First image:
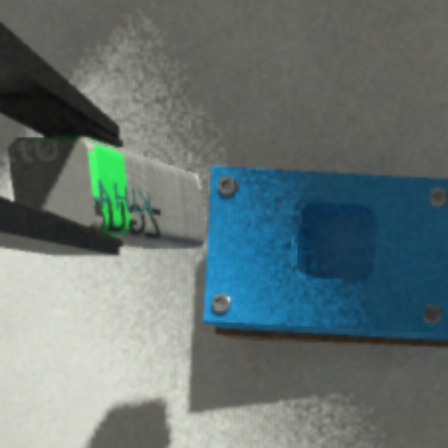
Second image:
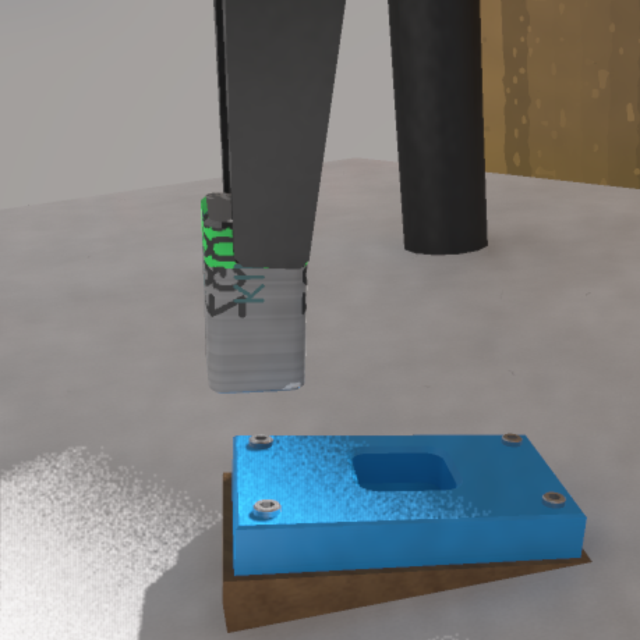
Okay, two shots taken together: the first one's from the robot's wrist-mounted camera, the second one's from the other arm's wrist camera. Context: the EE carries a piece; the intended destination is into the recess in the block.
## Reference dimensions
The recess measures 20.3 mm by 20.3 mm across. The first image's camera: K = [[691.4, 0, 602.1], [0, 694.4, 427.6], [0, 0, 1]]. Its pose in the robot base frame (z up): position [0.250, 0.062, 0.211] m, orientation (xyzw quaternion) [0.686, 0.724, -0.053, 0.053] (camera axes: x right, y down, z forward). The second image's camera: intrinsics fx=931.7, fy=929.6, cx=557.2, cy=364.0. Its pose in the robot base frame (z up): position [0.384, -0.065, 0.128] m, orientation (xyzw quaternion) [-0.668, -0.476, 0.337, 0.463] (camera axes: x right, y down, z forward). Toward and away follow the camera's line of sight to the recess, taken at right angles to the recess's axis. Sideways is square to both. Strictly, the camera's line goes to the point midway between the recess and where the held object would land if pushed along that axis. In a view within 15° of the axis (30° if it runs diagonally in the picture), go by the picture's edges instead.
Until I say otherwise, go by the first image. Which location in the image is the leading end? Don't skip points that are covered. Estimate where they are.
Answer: (169, 211)

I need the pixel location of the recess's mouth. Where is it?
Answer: (334, 240)

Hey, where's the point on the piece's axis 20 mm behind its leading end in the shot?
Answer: (105, 196)

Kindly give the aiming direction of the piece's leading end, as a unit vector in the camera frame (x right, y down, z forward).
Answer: [0.05, -0.15, 0.99]

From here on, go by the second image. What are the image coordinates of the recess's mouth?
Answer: (404, 467)

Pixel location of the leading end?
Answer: (255, 372)

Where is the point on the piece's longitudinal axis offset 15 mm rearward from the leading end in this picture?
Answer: (254, 302)

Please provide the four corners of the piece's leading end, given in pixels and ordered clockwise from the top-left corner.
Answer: (210, 355), (292, 352), (301, 390), (214, 394)

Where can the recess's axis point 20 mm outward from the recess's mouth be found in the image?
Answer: (412, 379)

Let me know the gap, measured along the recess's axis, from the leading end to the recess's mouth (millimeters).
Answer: 20.9

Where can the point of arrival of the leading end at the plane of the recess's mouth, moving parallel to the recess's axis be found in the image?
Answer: (251, 470)

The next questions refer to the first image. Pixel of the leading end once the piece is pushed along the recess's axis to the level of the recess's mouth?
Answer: (218, 235)

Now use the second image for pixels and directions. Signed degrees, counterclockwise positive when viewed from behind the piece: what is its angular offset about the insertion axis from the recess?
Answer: +3

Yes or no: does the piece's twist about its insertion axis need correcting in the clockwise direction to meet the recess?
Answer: Yes

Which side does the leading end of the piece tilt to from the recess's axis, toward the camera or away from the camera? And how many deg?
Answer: 9 deg away

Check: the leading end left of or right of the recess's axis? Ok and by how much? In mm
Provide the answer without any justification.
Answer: 30.6 mm left

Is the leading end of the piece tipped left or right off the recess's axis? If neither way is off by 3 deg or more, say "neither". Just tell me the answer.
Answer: neither

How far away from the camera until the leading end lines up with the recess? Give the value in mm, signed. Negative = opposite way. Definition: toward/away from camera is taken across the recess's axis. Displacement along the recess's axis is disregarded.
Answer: 4.4

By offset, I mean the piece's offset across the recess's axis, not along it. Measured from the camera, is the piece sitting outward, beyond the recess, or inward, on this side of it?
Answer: Inward
